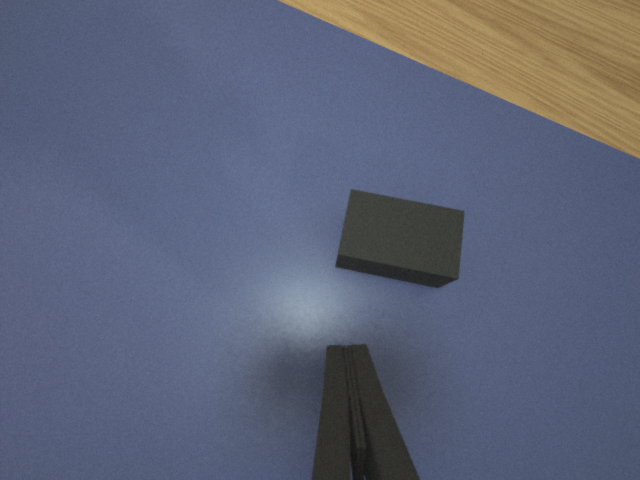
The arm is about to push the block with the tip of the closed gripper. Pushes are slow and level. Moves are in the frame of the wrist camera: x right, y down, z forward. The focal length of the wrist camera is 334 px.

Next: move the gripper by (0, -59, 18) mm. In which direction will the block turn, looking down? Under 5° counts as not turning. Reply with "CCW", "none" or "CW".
CW

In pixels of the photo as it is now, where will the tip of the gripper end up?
(343, 208)

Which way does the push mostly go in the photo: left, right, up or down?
up

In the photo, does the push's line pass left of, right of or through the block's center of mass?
Left of it
